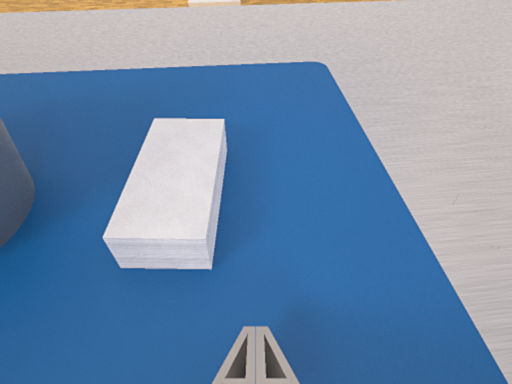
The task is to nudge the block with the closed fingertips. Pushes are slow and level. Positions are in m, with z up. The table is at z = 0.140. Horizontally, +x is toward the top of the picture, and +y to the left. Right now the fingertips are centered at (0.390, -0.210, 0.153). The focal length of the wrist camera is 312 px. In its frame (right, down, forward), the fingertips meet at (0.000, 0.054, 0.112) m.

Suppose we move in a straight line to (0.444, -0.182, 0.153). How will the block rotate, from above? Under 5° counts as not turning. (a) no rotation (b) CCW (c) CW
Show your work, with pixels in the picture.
The push goes from (255, 343) to (196, 224).
In the picture, it goes mostly up.
The center of mass is at (179, 183).
The push's line passes through the center of mass.
Pushing up, through the center of mass, slides it with almost no turn.
Answer: a
